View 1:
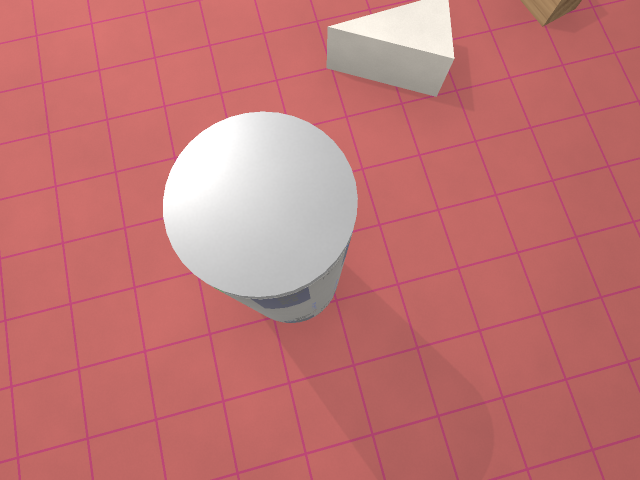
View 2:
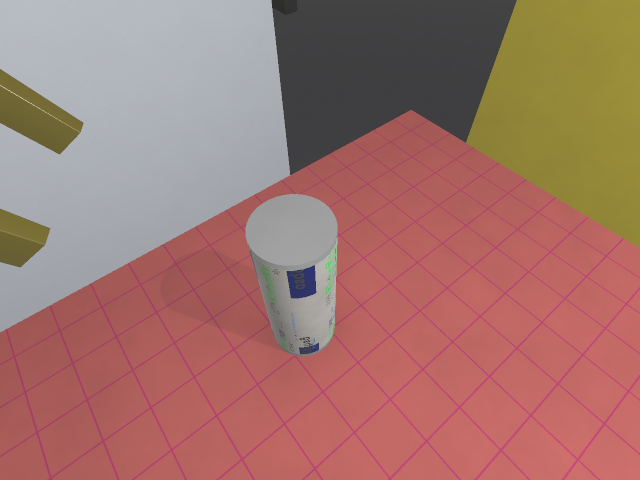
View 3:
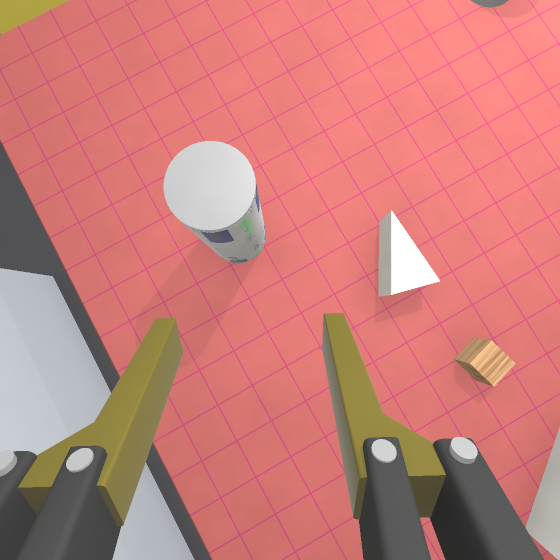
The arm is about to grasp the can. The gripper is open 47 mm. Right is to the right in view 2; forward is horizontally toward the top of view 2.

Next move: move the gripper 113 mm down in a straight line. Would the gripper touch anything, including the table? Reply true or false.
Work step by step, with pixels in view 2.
Path of the gripper's tip: [55, 186] to [166, 325]
Height above the table: 211 mm to 98 mm
Nothing is in the way.
Answer: false
